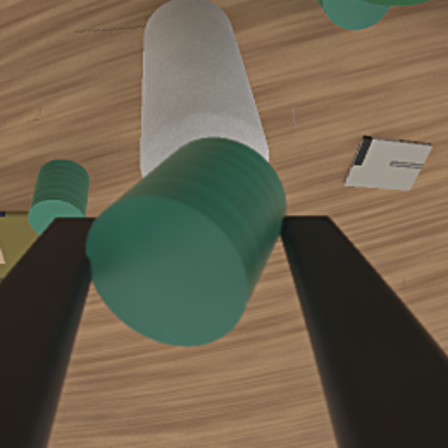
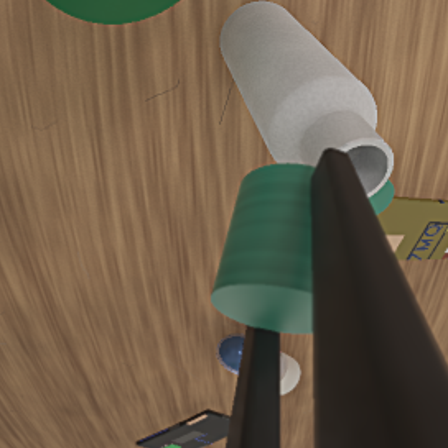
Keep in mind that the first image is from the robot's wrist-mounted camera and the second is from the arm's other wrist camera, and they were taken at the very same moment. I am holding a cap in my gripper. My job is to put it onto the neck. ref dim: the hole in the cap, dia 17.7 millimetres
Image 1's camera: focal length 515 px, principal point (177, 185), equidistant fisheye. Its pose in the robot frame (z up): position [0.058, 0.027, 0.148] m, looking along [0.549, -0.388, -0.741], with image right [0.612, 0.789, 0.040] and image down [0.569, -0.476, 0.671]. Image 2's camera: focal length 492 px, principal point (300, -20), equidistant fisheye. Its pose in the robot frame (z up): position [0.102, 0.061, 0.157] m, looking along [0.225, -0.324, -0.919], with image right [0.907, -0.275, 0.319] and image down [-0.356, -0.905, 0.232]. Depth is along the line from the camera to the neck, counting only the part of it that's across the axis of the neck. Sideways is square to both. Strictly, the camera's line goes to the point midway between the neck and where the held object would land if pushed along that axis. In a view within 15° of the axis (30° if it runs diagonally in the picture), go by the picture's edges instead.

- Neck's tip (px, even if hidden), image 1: (213, 231)
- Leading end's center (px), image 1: (220, 201)
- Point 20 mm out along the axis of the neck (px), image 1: (223, 320)
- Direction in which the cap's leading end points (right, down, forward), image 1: [0.37, -0.37, 0.85]
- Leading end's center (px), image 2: (297, 197)
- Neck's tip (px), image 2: (358, 173)
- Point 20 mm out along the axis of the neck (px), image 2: (404, 233)
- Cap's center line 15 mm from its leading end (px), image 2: (285, 272)
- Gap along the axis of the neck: 9.8 mm
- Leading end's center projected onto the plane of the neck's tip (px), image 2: (281, 167)
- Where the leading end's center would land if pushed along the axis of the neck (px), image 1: (214, 160)
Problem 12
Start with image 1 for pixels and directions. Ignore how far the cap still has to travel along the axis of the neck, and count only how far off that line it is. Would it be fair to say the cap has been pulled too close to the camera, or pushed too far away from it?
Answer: pulled
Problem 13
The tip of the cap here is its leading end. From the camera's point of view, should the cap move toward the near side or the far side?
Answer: Toward the far side.
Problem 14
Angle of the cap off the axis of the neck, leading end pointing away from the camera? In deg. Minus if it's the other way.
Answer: 22
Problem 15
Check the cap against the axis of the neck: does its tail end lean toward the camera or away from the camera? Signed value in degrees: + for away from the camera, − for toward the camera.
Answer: -22
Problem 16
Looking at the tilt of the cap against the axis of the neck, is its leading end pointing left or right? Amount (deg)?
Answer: Right, 21°
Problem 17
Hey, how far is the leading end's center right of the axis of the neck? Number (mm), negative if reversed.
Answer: 1.9
